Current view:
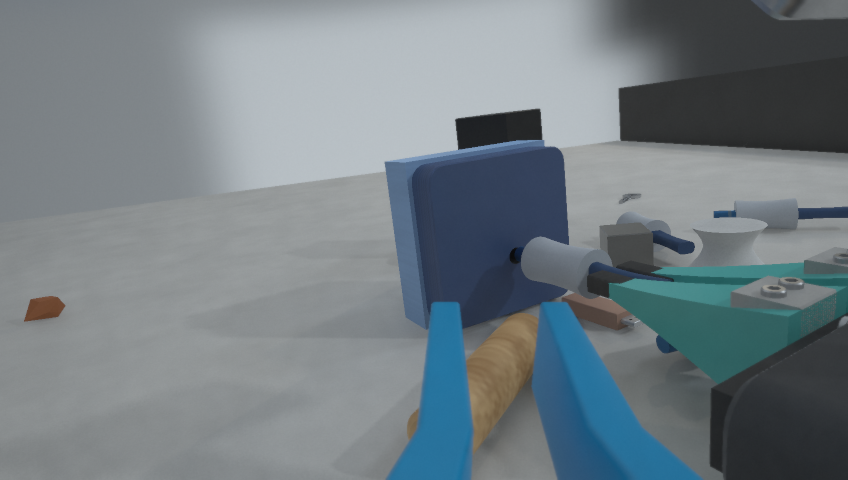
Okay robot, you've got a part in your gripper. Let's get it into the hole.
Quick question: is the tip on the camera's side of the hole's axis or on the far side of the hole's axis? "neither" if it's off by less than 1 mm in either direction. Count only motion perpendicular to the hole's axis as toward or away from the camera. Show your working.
Tip at (520, 253), hole at (516, 255)
Gap along the axis ≈ 1.9 mm
Pushed straight in, it lands at (517, 253)
Its miss has a component of 0.7 px away from the camera
Scale that way ≈ 1.64 px/mm
Offset = 0.7 / 1.64 = 0.4 mm
=> neither
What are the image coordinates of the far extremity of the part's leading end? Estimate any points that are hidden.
(525, 255)
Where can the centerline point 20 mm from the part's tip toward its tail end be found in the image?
(549, 261)
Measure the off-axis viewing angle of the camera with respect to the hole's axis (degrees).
39
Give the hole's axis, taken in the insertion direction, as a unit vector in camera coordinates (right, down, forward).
[-0.47, -0.14, 0.87]
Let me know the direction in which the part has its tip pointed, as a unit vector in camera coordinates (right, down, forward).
[-0.50, -0.15, 0.85]
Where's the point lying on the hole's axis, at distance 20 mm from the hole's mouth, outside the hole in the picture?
(543, 263)
